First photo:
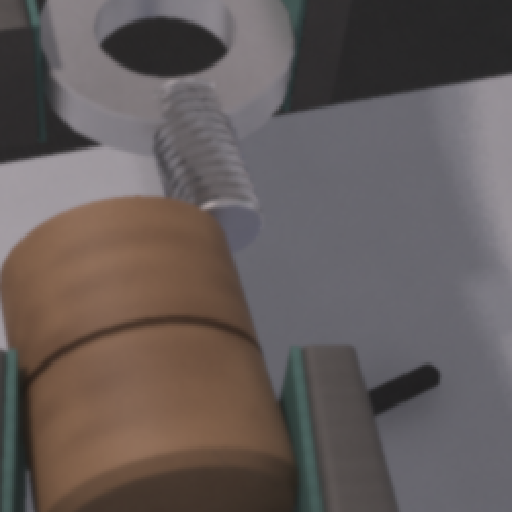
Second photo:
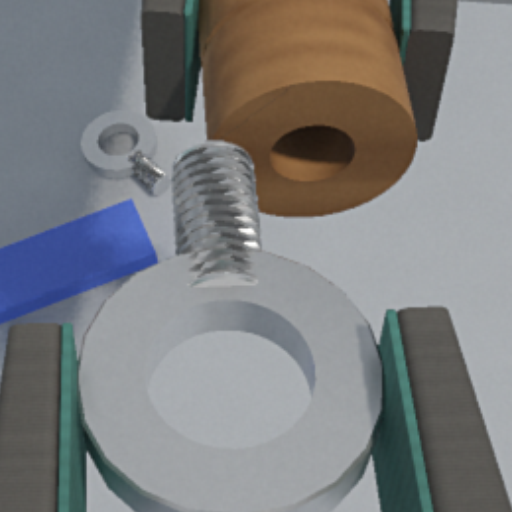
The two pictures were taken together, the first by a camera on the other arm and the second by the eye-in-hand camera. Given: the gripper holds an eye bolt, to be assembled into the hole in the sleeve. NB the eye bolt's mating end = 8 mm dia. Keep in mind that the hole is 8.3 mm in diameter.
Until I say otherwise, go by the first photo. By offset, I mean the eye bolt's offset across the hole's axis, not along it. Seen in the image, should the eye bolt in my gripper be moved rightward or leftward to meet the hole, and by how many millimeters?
Leftward, 9.8 mm
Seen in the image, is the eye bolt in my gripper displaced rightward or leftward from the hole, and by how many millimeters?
Rightward, 9.8 mm
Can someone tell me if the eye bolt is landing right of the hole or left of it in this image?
It's landing right of it.
